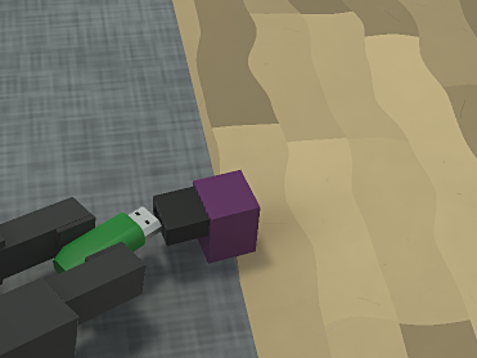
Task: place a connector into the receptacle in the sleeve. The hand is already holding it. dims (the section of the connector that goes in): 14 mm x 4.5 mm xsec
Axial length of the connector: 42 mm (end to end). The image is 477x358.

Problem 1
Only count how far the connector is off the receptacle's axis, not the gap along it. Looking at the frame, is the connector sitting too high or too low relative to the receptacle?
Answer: Too high

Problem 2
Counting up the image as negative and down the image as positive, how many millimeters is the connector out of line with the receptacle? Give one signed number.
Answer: -2 mm

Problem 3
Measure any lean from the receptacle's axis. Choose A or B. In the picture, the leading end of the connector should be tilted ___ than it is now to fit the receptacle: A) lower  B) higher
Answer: A

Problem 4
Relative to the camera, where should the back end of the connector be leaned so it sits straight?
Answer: Away from the camera

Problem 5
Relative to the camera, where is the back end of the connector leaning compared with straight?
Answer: Toward the camera

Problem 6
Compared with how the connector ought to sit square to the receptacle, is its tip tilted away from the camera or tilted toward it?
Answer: Away from the camera
